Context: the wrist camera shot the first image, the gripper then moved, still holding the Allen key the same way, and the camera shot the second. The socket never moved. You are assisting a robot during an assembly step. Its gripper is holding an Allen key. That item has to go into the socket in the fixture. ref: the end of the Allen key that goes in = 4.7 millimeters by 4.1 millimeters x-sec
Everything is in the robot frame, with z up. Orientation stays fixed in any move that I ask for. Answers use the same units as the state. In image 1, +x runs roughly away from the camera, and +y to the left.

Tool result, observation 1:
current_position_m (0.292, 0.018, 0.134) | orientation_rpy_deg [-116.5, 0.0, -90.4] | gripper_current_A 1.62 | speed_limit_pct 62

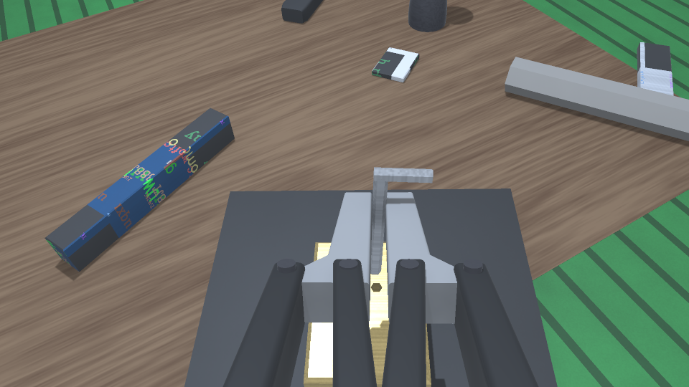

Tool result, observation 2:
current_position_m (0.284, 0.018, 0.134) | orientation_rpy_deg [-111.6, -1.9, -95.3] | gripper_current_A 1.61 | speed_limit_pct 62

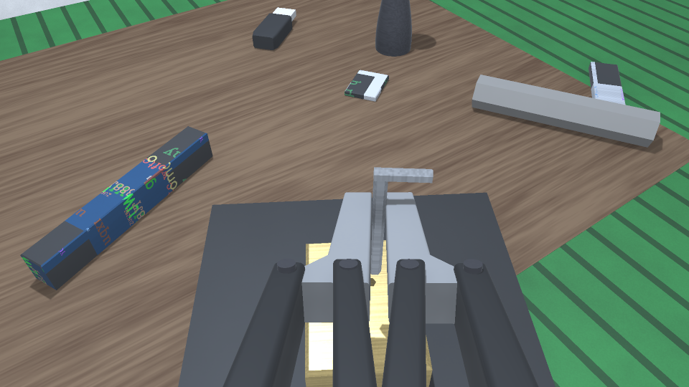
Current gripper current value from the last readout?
1.61 A
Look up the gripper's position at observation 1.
(0.292, 0.018, 0.134)
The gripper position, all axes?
(0.284, 0.018, 0.134)
